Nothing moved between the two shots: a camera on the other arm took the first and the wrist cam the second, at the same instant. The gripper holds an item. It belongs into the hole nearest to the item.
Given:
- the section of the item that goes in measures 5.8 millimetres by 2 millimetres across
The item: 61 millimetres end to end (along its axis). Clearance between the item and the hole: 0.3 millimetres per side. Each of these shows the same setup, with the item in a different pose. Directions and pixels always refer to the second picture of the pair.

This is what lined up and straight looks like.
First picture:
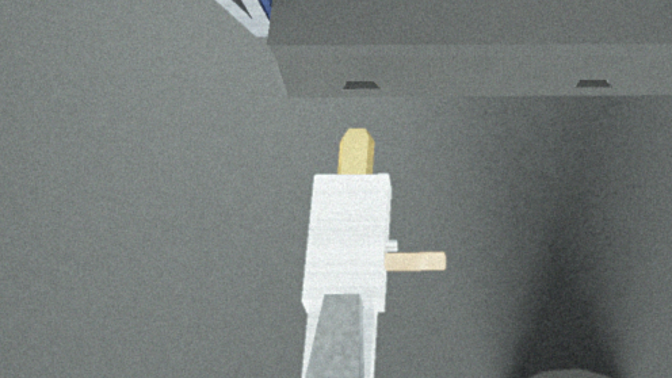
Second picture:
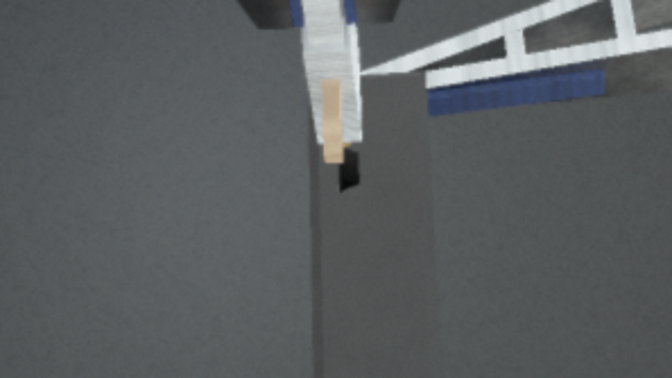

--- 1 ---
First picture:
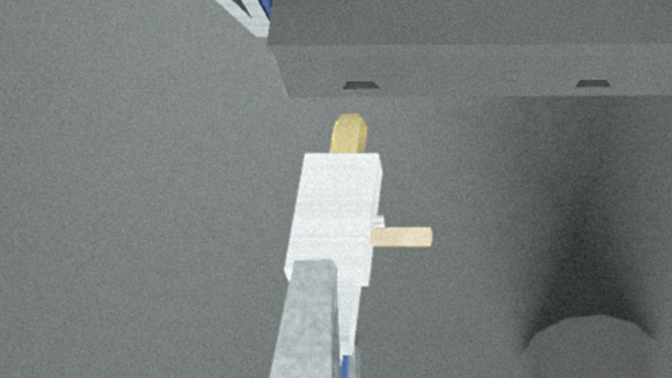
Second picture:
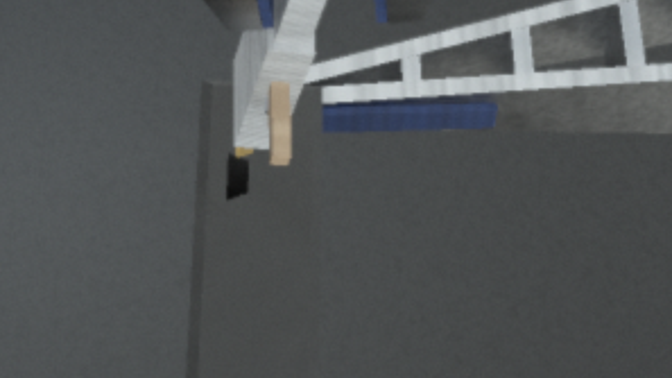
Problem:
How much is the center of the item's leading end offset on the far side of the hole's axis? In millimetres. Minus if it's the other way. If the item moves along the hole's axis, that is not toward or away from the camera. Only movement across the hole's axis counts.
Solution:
1.3

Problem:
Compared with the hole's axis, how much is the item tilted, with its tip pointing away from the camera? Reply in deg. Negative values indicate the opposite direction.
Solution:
-2

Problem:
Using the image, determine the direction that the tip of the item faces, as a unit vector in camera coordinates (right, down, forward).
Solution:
[-0.28, 0.51, 0.82]

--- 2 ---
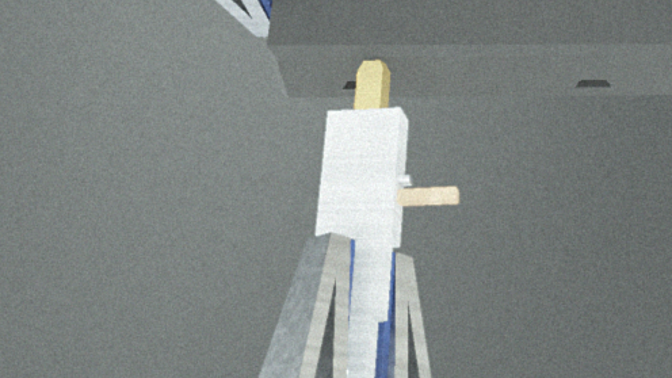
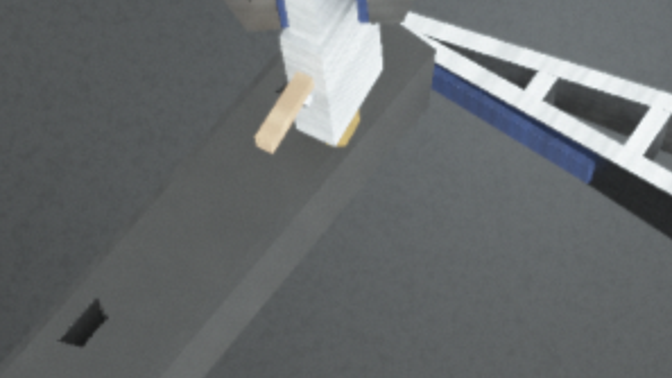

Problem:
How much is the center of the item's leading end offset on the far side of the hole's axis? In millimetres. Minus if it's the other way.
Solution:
-8.3

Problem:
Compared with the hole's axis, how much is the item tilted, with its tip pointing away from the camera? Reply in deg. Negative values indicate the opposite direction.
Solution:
-6

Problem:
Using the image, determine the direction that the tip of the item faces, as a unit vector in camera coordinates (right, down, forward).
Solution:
[-0.01, 0.48, 0.88]

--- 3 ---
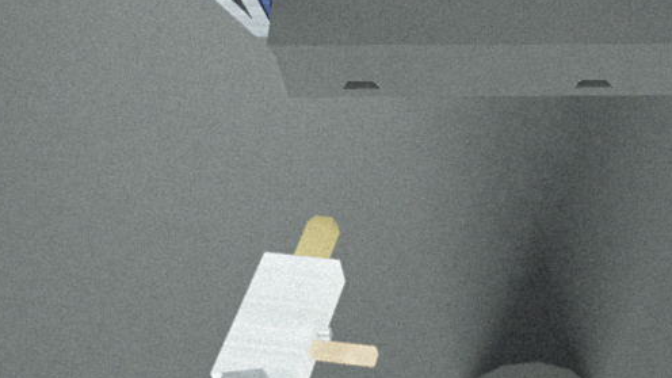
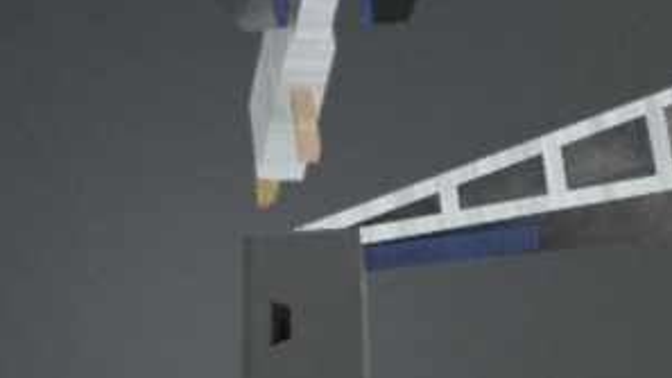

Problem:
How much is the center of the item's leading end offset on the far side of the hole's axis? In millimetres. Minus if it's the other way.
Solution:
4.1

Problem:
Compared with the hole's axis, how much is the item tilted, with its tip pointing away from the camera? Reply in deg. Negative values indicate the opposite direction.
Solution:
-9

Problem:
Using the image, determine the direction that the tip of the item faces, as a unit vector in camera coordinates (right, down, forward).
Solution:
[-0.23, 0.70, 0.68]

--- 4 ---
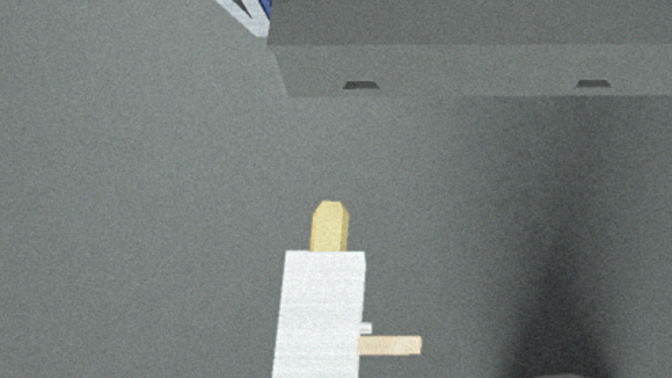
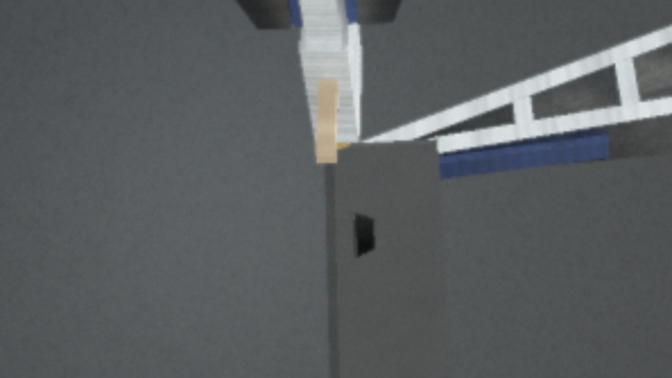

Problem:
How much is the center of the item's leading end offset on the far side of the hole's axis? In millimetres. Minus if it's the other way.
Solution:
3.6

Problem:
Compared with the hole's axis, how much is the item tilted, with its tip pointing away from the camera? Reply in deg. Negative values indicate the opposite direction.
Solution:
0

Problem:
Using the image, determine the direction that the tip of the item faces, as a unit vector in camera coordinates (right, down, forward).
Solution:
[-0.01, 0.48, 0.88]

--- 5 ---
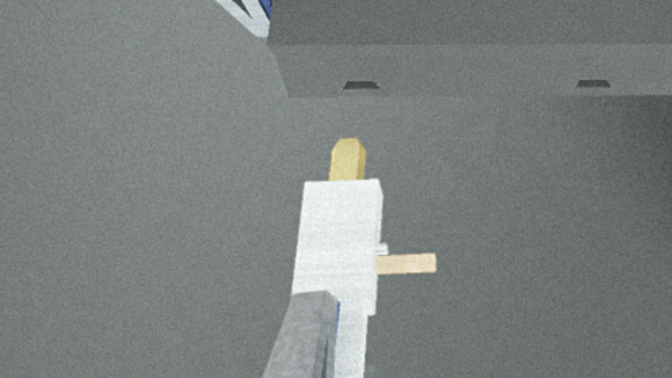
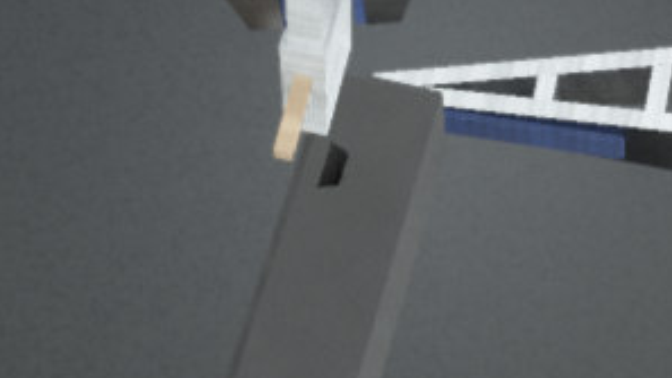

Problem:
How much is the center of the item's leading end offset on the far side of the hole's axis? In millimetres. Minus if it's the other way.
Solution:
2.2

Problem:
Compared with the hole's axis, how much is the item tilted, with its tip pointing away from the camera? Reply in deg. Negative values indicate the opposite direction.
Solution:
3

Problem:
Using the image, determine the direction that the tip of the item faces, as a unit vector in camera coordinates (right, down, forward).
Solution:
[-0.08, 0.42, 0.91]
